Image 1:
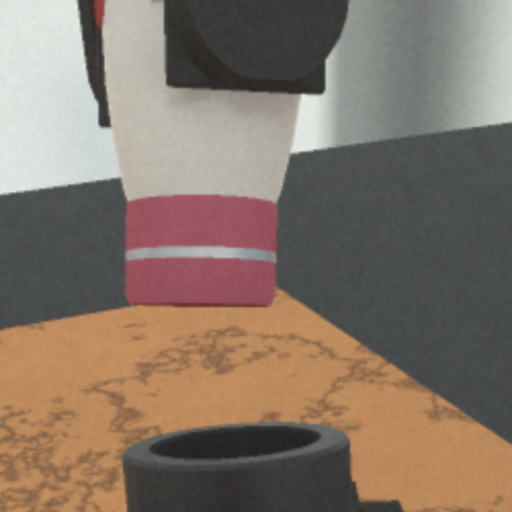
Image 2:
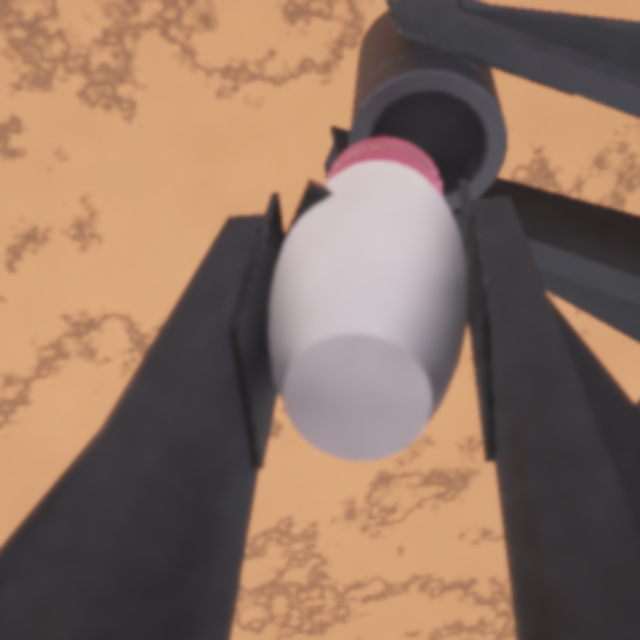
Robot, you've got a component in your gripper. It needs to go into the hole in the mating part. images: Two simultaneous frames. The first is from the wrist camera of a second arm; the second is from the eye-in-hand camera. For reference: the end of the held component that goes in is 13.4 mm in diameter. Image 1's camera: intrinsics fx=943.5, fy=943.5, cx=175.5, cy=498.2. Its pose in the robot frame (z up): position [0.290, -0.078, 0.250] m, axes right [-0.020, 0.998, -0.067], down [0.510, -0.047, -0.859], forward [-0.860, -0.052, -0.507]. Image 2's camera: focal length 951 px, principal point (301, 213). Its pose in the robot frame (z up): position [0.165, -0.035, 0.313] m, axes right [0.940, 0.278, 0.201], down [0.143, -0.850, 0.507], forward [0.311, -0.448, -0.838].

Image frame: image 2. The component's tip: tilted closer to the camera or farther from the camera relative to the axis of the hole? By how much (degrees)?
Farther, 7 deg
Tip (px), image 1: (200, 305)
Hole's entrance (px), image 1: (234, 441)
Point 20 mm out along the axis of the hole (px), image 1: (217, 205)
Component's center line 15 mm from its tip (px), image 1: (203, 130)
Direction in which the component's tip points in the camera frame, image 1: [-0.01, 0.98, 0.17]
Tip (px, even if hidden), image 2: (383, 191)
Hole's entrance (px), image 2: (427, 146)
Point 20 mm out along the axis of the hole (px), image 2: (433, 221)
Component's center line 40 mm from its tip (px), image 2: (360, 367)
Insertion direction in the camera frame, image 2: [0.09, -0.47, 0.88]
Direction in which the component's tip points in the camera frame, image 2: [0.12, -0.36, 0.92]
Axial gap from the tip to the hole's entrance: 12 mm
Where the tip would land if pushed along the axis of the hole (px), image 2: (384, 149)
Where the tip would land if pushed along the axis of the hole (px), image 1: (210, 433)
